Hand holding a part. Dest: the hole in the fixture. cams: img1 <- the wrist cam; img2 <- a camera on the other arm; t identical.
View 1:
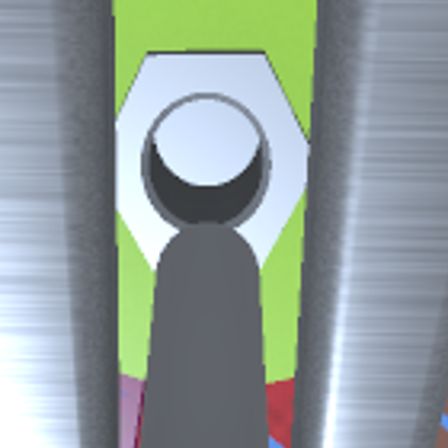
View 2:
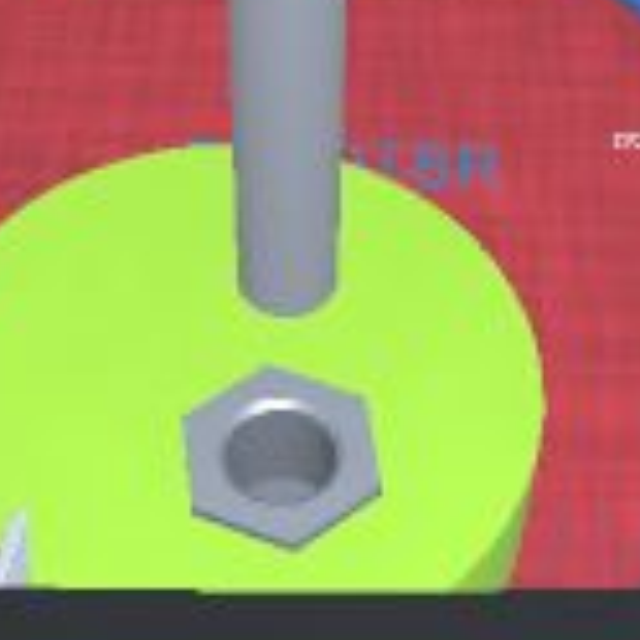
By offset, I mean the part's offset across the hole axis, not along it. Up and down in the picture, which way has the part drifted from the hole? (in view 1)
Down

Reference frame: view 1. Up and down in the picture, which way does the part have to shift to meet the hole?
Up

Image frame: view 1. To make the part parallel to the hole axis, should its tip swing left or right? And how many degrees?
0°

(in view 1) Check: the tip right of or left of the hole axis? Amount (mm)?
right, 0.6 mm
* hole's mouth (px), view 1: (205, 166)
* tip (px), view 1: (207, 278)
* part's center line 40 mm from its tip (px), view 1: (205, 410)
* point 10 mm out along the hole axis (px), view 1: (205, 187)
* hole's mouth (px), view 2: (280, 451)
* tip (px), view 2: (287, 277)
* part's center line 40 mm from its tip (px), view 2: (287, 62)
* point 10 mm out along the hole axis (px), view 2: (279, 414)
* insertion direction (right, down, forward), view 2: [-0.01, 0.66, 0.76]
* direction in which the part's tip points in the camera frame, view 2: [-0.01, 0.65, 0.76]
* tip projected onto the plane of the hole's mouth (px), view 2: (289, 454)
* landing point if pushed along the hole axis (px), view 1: (210, 176)

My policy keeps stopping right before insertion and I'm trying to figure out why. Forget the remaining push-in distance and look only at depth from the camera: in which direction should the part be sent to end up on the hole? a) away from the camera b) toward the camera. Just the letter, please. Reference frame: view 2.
a

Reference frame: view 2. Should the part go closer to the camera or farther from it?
Farther
